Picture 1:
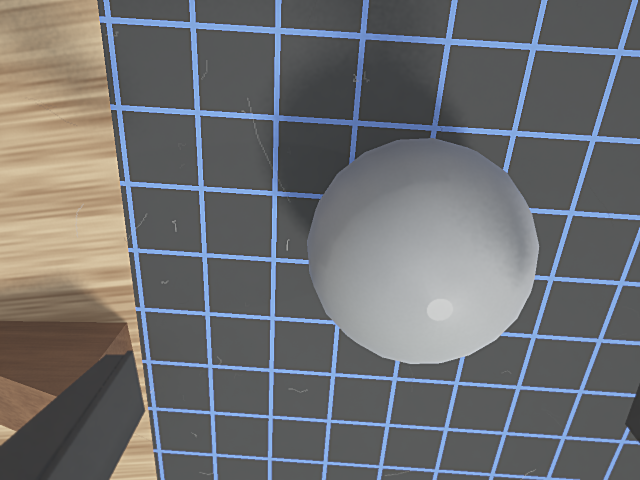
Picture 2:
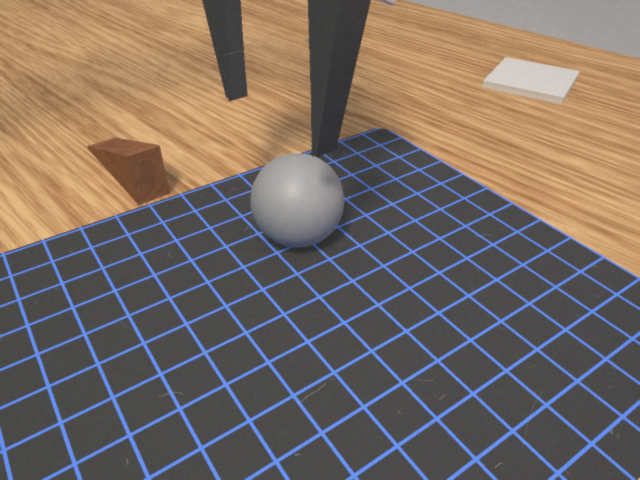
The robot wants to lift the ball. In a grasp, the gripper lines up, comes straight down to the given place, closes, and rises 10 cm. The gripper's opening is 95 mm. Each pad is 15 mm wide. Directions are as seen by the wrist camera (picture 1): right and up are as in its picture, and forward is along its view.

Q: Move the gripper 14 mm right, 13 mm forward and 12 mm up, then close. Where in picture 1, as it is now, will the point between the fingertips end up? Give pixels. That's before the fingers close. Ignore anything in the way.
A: [440, 313]

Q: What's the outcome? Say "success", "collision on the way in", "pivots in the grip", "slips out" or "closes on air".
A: closes on air

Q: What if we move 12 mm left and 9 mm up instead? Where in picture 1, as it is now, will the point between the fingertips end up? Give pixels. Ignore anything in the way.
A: [318, 341]
